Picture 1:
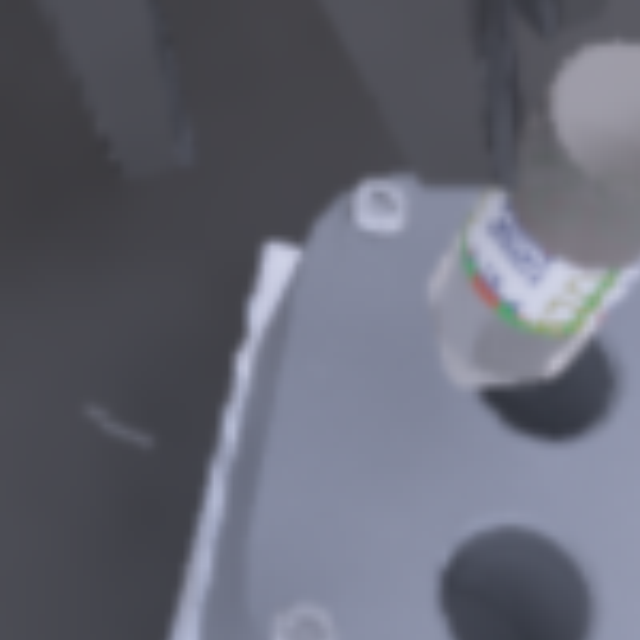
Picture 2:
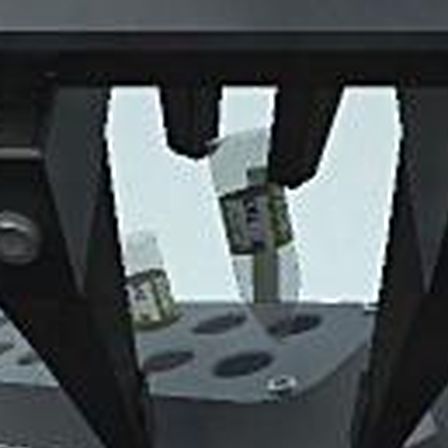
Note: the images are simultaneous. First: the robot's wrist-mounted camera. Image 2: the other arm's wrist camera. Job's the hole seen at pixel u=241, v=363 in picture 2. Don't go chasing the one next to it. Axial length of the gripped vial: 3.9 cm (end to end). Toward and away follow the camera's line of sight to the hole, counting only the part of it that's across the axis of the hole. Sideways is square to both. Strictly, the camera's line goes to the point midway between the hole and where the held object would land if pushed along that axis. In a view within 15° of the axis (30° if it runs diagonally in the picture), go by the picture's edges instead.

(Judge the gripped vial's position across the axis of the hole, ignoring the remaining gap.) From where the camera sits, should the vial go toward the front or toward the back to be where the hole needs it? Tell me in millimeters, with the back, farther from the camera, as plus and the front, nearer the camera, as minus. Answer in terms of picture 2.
+2 mm
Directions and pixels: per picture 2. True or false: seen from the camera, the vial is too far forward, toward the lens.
True
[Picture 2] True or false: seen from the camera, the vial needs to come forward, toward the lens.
False
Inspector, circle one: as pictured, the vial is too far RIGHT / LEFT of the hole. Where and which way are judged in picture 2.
Right
